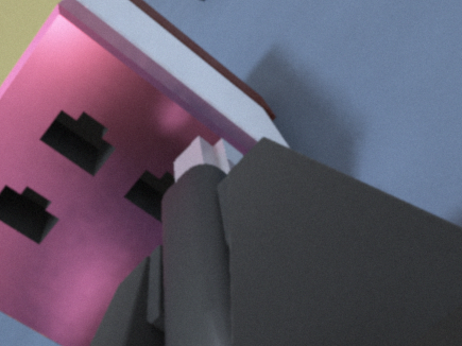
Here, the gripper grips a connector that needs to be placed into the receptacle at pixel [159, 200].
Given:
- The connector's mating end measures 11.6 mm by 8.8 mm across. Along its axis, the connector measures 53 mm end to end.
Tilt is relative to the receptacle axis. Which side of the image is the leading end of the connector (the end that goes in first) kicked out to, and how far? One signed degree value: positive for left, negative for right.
-1.8°
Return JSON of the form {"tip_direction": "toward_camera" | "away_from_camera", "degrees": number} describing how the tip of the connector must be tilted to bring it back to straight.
{"tip_direction": "away_from_camera", "degrees": 4.2}
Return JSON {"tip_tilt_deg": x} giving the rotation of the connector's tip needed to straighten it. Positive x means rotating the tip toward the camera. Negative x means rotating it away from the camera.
{"tip_tilt_deg": -4.2}
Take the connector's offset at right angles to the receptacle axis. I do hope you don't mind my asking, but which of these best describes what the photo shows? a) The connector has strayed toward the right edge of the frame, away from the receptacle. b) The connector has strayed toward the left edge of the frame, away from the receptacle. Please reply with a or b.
a
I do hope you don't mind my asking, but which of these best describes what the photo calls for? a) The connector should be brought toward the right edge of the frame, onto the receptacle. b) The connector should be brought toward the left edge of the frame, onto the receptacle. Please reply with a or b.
b
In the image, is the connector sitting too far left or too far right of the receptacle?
Right
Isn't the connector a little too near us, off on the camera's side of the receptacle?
Yes
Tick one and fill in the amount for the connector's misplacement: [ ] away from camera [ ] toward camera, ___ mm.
Toward camera, 8.8 mm
